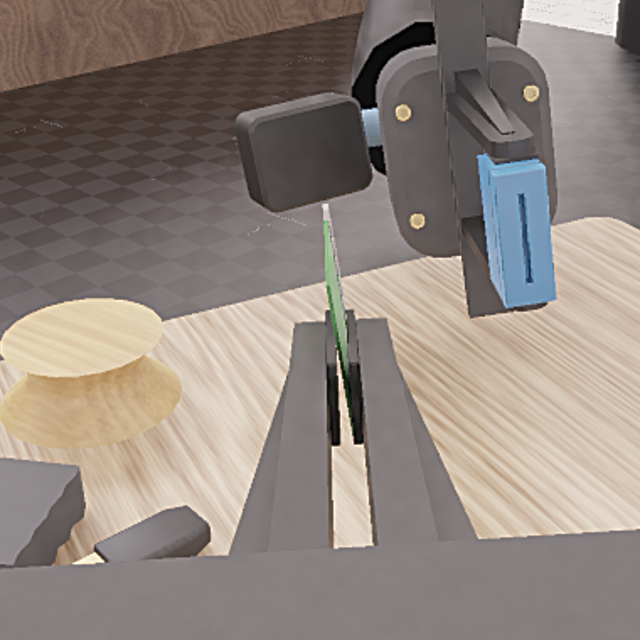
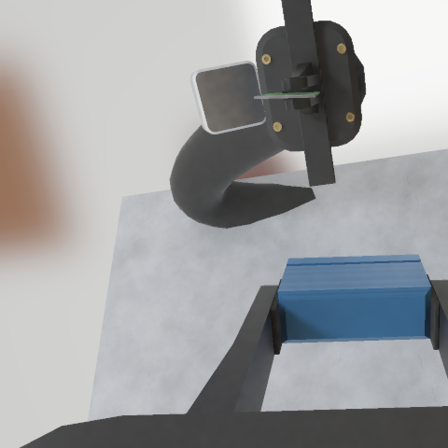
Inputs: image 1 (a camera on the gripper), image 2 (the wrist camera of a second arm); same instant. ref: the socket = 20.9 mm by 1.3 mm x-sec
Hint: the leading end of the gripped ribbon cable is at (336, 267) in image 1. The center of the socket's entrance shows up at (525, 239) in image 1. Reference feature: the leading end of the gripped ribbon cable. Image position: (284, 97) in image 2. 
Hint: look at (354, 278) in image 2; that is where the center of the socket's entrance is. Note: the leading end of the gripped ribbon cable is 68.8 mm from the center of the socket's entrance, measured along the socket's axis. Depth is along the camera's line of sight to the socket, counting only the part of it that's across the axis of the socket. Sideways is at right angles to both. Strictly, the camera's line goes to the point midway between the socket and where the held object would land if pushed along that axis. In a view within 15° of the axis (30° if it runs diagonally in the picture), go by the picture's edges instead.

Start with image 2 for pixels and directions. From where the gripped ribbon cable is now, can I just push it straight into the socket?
Not yet. Shift the gripped ribbon cable 22.9 mm to the right and 40.0 mm toward the bottom of the picture. Then slide it straight in.
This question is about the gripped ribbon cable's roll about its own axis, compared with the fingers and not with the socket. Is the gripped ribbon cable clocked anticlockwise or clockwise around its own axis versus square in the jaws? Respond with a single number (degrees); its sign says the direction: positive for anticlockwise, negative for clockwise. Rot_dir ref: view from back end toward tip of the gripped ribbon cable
6
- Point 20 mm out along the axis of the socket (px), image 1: (544, 266)
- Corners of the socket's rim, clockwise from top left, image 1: (518, 195), (524, 194), (532, 282), (527, 283)
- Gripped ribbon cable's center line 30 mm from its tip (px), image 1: (340, 336)
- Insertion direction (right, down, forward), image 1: [-0.04, -0.33, 0.94]
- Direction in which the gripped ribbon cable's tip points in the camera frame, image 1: [-0.04, -0.33, 0.94]
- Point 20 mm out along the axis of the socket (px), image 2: (353, 254)
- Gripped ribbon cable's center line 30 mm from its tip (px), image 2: (292, 94)
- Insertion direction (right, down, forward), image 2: [0.00, 0.32, -0.95]
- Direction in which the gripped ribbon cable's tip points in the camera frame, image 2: [0.00, 0.32, -0.95]
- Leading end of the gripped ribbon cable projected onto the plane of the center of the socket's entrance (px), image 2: (251, 109)
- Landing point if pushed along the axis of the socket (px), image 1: (331, 173)
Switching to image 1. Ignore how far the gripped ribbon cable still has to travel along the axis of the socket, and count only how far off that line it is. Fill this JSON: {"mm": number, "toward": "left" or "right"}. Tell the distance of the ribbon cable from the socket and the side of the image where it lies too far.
{"mm": 33.7, "toward": "left"}
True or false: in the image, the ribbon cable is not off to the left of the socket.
False
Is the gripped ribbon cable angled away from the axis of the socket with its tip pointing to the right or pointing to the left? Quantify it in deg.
0°
